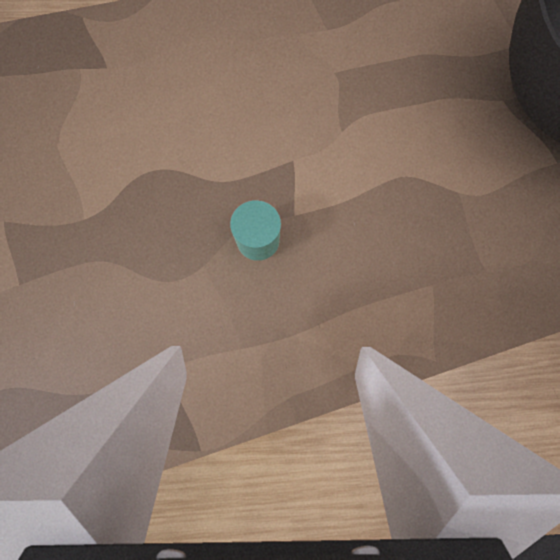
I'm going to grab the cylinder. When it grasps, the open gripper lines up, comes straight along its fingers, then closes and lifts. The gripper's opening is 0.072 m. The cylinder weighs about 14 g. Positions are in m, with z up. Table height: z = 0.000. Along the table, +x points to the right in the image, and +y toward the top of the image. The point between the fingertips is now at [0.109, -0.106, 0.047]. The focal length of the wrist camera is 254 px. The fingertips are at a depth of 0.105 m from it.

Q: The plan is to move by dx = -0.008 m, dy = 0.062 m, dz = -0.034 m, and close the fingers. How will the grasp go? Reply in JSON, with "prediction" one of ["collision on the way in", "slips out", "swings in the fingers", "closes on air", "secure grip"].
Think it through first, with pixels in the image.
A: Open fingertips: [198, 245] and [320, 247]
Their height above the table: 0.013 m
Way in: clear.
The fingers overlap it by 0.013 m from their tips.
Width at the pads: 0.026 m
Once gripped, the pads press on it about 15° from head-on.
Weight: about 14 g
Center of mass: [257, 232]
The pads can hold that.
Answer: {"prediction": "secure grip"}

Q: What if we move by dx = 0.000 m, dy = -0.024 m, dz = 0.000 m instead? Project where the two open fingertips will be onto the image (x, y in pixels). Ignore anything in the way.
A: [179, 423] and [361, 423]

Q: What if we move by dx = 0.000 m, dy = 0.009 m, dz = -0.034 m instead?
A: [206, 336] and [336, 337]
